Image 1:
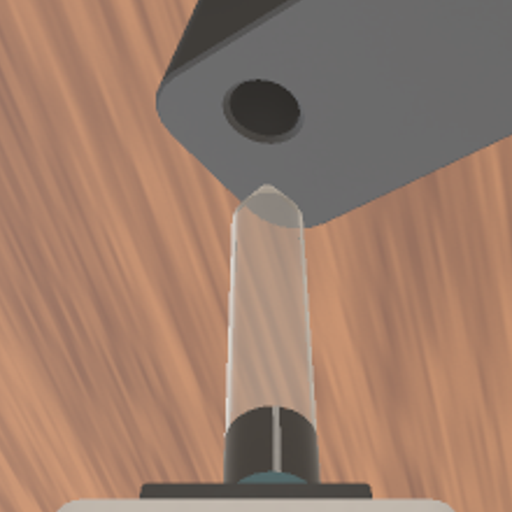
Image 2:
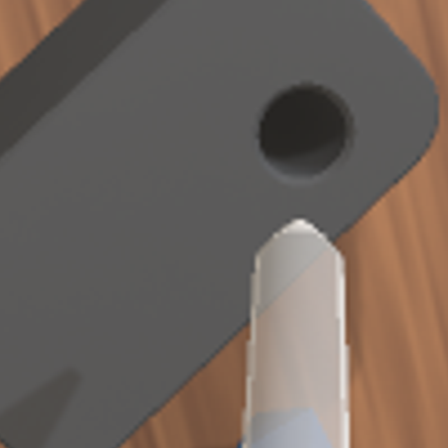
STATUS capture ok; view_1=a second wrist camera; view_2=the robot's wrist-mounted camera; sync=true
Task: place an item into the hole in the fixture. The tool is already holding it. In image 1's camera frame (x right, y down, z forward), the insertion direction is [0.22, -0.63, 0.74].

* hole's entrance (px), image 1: [263, 111]
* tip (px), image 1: [267, 191]
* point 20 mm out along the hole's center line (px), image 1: [227, 215]
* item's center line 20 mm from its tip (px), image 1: [268, 286]
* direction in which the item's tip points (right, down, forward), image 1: [0.00, -0.44, 0.90]
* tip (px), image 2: [299, 229]
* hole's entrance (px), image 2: [304, 135]
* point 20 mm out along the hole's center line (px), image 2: [349, 178]
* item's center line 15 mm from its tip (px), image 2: [298, 315]
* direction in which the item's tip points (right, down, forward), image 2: [0.00, -0.44, 0.90]
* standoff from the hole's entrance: 20 mm
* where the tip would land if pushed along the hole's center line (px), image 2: [260, 180]
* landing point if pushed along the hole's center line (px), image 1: [299, 89]

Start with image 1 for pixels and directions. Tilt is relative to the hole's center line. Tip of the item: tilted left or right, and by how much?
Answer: Left by 9°

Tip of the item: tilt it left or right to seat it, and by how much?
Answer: Right by 9°

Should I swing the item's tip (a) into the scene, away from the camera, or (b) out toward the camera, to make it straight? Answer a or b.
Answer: b

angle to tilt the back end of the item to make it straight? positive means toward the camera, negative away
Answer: -17°

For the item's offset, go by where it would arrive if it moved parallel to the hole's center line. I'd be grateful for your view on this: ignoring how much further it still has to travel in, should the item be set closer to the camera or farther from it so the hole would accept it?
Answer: farther

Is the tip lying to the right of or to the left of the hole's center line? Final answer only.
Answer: right

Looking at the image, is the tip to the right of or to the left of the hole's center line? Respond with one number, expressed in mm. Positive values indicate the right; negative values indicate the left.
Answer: 4
